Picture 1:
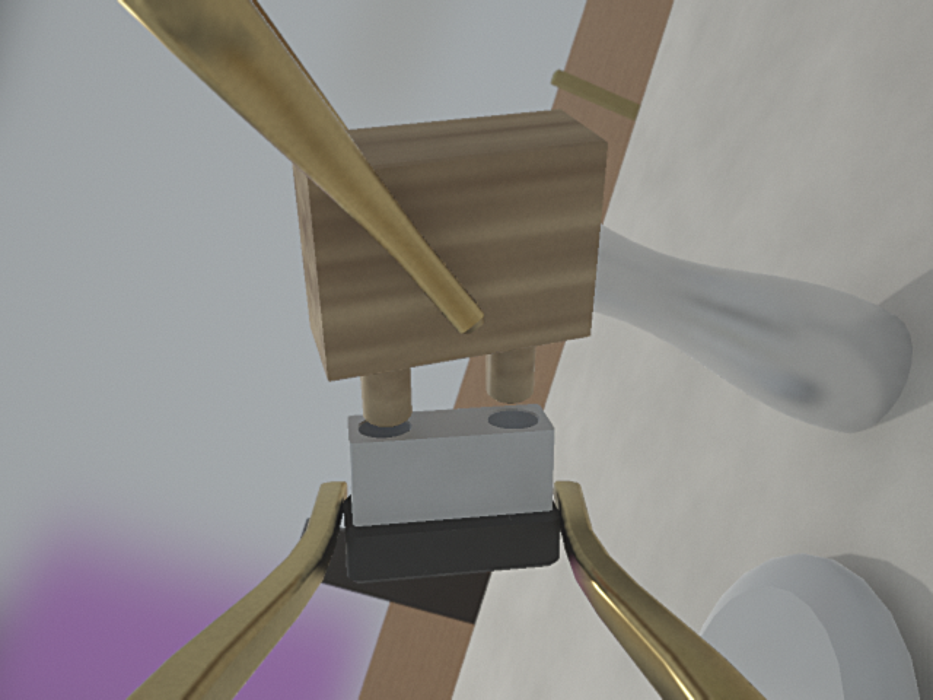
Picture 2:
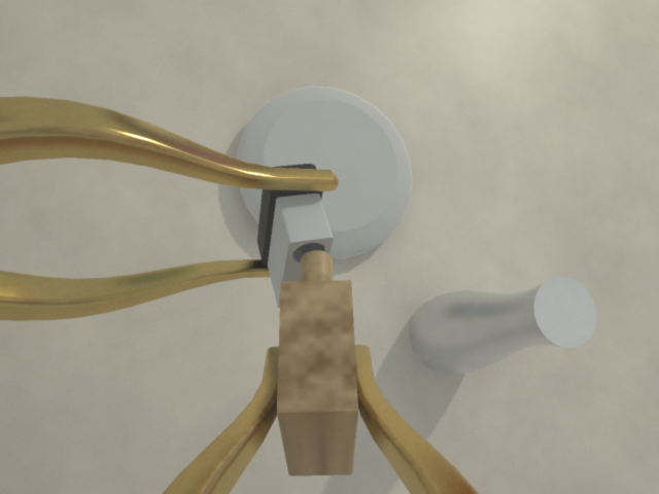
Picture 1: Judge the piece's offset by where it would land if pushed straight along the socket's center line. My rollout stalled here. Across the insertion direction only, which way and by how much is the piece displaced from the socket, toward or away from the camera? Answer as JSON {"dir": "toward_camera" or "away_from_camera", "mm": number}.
{"dir": "away_from_camera", "mm": 4}
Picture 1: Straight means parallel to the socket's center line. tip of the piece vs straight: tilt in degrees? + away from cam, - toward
+14°
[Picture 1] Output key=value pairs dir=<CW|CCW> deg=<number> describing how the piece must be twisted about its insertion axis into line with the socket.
dir=CW deg=9
